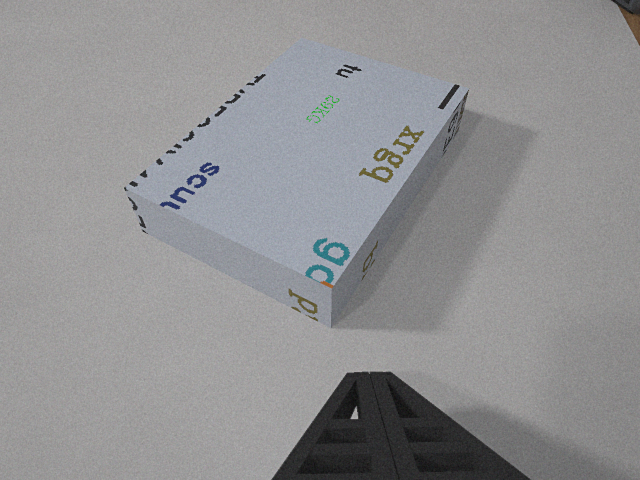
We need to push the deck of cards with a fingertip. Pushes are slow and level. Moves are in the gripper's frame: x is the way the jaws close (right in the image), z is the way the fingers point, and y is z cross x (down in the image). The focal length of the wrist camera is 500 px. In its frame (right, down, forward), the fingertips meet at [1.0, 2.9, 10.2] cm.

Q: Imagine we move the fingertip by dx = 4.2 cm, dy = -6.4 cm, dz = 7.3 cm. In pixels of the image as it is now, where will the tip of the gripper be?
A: [474, 98]

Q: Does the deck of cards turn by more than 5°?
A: No.
